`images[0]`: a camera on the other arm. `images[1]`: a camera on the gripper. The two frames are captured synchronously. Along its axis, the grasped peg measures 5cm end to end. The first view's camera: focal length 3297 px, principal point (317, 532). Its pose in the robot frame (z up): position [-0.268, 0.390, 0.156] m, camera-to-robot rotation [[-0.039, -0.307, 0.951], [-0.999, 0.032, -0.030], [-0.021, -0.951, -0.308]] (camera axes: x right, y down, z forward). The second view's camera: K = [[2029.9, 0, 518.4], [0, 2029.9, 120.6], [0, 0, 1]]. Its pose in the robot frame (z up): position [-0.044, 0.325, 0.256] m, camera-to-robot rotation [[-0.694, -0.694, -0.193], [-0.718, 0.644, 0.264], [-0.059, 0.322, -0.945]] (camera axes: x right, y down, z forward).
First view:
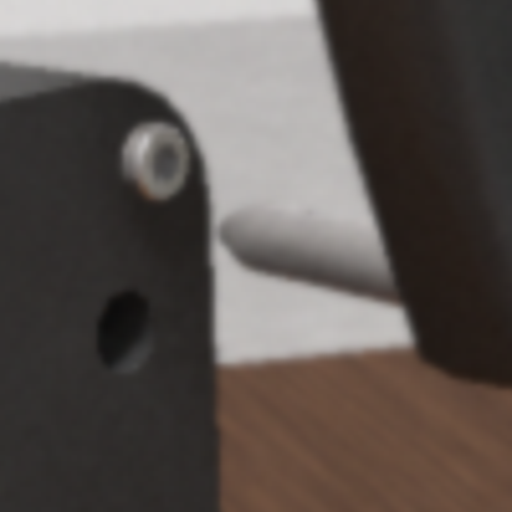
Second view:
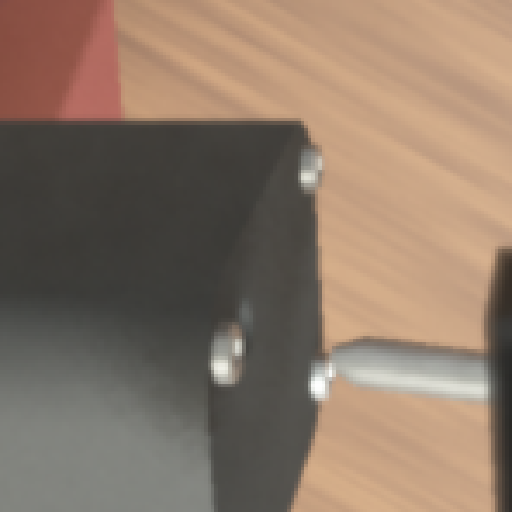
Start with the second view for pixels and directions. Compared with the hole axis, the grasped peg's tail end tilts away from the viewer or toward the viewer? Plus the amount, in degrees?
3.1 deg away
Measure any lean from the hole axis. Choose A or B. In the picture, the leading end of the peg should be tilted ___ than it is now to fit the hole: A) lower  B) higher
A
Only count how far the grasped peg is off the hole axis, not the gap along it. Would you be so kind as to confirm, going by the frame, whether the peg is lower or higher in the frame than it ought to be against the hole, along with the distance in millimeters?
Lower, 2 mm
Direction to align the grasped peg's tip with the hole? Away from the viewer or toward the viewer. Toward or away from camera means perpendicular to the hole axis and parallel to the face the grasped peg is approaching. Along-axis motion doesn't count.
away
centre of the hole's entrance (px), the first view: (126, 331)
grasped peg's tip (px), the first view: (230, 230)
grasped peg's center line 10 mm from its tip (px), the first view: (344, 256)
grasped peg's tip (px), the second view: (331, 357)
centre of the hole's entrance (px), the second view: (245, 327)
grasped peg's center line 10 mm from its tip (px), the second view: (458, 374)
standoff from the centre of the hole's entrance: 8 mm
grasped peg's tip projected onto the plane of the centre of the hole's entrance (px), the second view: (228, 356)
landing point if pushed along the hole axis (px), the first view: (130, 212)
